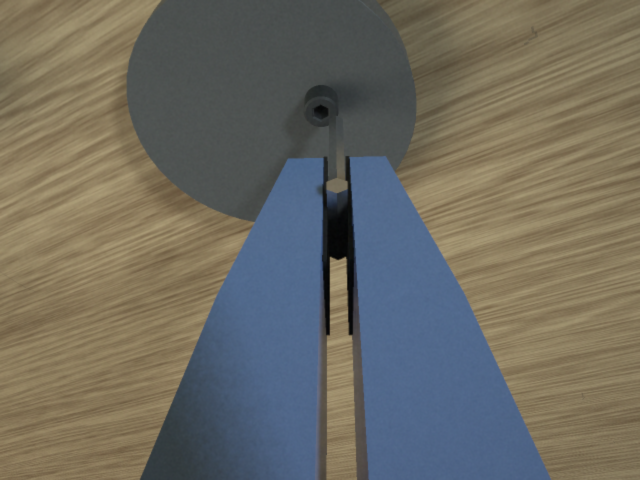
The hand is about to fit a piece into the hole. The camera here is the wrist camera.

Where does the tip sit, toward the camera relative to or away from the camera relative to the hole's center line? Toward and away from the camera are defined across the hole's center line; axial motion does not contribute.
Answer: away
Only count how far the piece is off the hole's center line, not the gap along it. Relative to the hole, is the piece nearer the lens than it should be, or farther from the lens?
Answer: Farther
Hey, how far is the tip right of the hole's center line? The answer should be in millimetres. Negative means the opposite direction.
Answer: 3.0
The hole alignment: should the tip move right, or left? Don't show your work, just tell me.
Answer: left
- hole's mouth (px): (321, 113)
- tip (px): (335, 122)
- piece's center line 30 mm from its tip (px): (337, 231)
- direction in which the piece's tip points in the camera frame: [0.03, -0.72, 0.69]
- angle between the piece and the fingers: 0°
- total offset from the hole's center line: 3.0 mm
